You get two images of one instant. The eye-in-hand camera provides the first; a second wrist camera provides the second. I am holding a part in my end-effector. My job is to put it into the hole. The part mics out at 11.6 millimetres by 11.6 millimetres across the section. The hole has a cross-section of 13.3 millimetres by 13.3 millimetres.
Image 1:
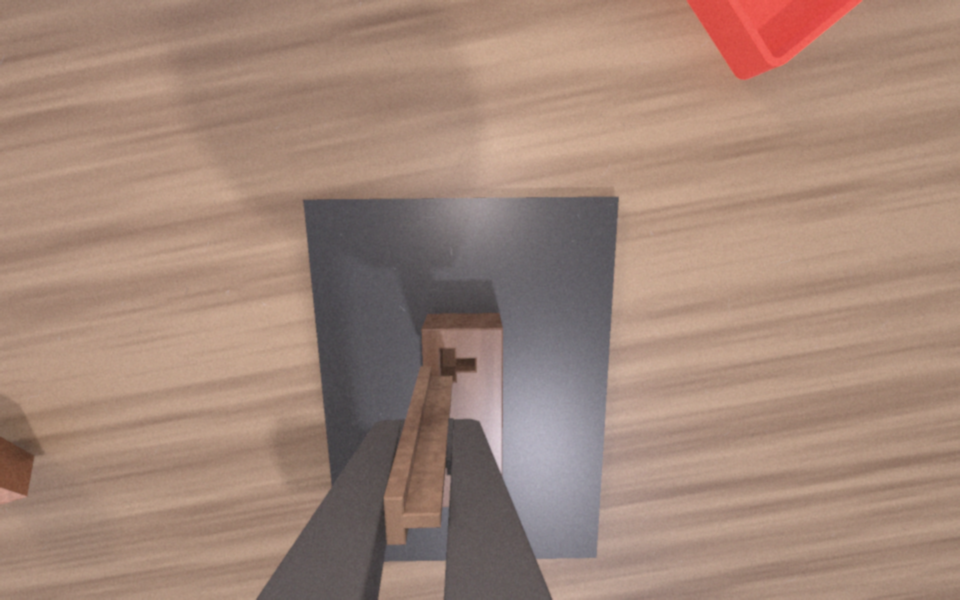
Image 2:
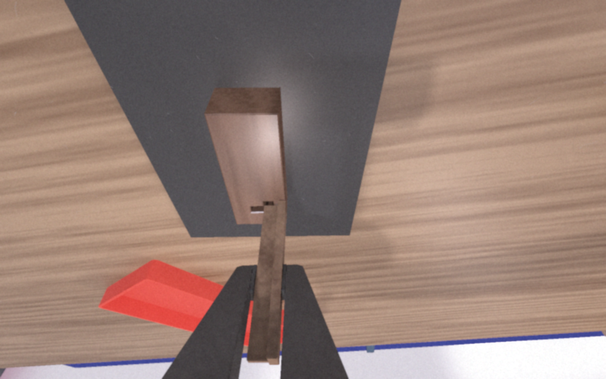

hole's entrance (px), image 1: (457, 365)
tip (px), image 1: (436, 380)
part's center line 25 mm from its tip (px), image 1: (431, 412)
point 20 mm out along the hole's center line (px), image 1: (455, 388)
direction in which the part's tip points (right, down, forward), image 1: [-0.03, -0.23, 0.97]
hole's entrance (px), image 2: (262, 209)
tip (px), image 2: (275, 207)
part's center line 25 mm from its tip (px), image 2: (272, 247)
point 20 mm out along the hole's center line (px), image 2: (259, 239)
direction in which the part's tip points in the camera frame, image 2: [0.00, -0.74, 0.68]
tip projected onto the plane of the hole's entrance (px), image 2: (275, 203)
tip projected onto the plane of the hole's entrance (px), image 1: (437, 378)

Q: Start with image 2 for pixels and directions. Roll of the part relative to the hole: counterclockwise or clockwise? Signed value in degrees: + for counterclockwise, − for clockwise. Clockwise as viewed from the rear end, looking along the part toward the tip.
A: 0

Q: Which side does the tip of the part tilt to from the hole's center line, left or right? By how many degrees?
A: right, 1°

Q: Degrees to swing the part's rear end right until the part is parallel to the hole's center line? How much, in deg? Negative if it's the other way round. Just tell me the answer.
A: 1

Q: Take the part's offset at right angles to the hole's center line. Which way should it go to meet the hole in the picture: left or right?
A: Left

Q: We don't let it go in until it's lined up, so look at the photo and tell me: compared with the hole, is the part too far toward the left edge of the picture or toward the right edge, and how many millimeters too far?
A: Toward the right edge, 7.0 mm

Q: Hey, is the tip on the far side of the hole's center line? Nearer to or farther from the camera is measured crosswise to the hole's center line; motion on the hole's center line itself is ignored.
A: no

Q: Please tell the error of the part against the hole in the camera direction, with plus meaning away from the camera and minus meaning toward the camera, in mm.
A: -6.0 mm

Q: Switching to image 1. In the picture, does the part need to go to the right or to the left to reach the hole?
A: It needs to go to the right.

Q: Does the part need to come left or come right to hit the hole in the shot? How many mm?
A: Right, 6.9 mm
